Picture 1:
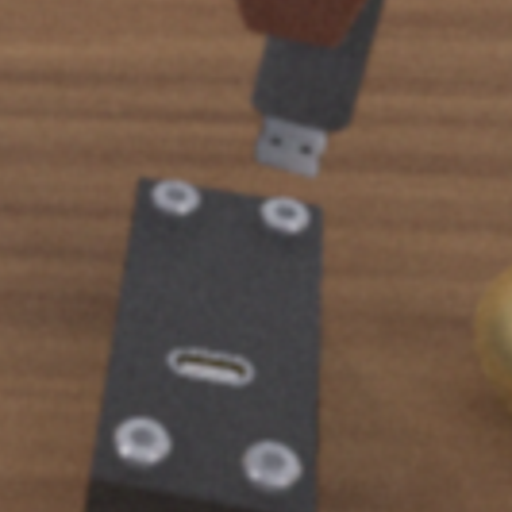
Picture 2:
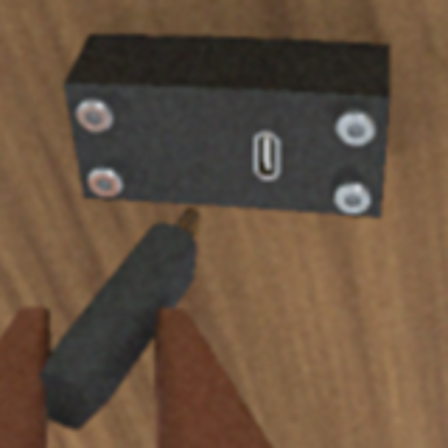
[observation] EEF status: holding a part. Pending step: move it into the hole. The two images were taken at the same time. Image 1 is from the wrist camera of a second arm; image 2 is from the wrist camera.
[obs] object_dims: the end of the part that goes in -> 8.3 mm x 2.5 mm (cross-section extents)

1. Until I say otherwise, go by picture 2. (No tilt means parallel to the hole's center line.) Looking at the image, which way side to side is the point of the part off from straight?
Right

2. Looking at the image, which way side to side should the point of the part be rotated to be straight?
Left

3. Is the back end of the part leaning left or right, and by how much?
Left, 15°

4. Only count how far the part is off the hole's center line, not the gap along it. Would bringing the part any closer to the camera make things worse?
Yes

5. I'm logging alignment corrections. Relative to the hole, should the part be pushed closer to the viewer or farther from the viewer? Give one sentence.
It should be pushed farther from the viewer.

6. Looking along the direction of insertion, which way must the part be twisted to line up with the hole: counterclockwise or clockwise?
counterclockwise

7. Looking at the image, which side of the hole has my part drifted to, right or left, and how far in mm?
Left, 9 mm

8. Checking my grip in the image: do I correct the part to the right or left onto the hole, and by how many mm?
Right, 9 mm
